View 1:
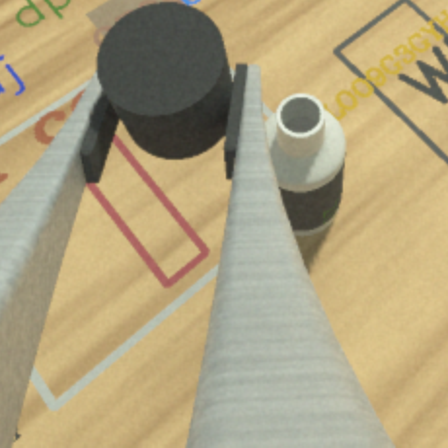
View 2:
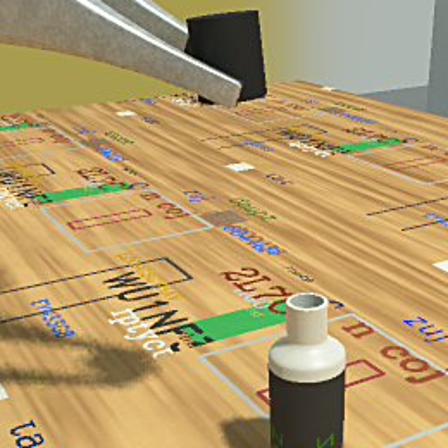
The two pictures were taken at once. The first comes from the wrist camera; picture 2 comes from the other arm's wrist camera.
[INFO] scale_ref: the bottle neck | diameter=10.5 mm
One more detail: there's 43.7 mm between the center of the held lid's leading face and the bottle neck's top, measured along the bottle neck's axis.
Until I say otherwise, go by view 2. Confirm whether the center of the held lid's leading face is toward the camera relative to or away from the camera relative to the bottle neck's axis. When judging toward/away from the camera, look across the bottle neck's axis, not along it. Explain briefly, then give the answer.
View 2: leading end at (232, 97), bottle neck at (306, 301)
View 1: leading end at (181, 107), bottle neck at (300, 114)
Let g be the gap along the axis, d the offset away from view 2's camera, and s the offset to the right in view 2
s ≈ -16.7 mm
In view 2 it looks 48.1 mm out along the axis: 0.91 g + 0.4 d + 0.02 s = 48.1
In view 1 it looks -17.8 mm across the axis (right is positive): -0.99 d - 0.16 s = -17.8
Solving: g = 44.1 mm, d = 20.7 mm
Final answer: away
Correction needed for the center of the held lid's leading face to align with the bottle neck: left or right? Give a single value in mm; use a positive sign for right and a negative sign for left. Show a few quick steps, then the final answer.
Leading end at (232, 97), bottle neck at (306, 301)
Gap along the axis ≈ 43.7 mm
Pushed straight on, it lands at (241, 271)
Its miss has a component of 64.2 px left
Scale that way ≈ 3.84 px/mm
Offset = 64.2 / 3.84 = 16.7 mm
Final answer: 16.7
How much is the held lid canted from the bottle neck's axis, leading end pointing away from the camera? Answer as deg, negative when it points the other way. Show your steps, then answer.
If it were straight, the held lid would be seen about 80° from end-on
It's seen about 82° from end-on
Its top leans 82 - 80 = 2° away from the camera, so its leading end points toward the camera
Final answer: -2
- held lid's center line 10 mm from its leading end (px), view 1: (170, 80)
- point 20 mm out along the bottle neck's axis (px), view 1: (299, 67)
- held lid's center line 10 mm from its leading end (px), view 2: (226, 51)
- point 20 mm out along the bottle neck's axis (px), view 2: (306, 221)
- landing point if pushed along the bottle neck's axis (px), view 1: (211, 211)
